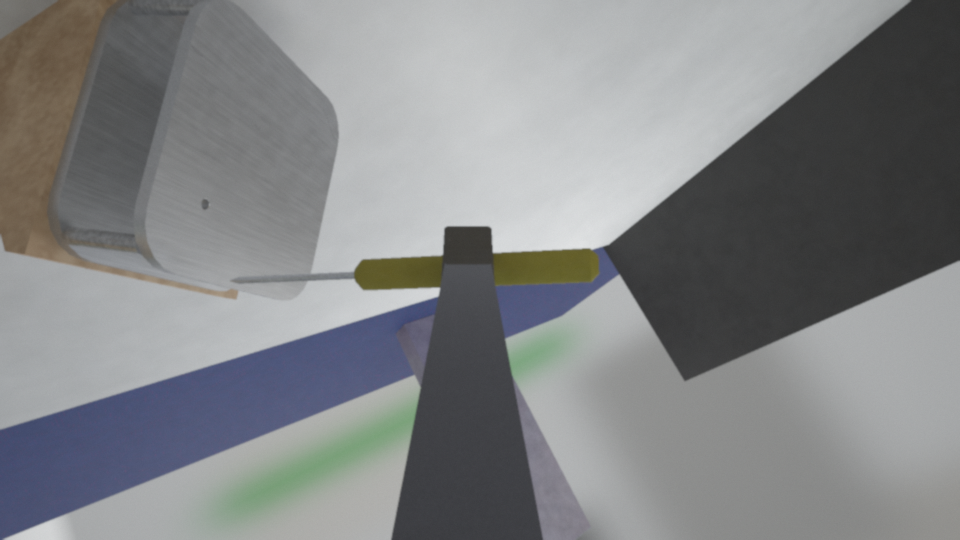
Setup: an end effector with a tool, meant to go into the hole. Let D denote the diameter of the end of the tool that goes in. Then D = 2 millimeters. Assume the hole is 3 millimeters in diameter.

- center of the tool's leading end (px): (229, 280)
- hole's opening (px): (205, 204)
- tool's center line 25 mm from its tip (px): (310, 277)
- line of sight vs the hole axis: 50°
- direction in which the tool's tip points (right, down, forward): [-0.98, 0.04, 0.20]
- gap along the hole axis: 7 mm
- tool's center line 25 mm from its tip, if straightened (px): (308, 292)
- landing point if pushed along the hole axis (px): (207, 277)
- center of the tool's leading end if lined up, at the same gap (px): (228, 206)
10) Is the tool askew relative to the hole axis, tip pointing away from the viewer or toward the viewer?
toward
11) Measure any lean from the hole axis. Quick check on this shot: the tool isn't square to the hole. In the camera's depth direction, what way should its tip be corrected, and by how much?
Away from the camera, 2°
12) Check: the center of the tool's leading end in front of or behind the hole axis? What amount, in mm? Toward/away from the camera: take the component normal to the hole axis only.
behind, 5 mm
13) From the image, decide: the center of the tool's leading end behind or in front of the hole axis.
behind
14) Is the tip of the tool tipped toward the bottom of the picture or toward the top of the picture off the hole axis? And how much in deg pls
down, 9°
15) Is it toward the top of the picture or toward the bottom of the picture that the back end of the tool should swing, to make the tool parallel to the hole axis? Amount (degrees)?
down, 9°
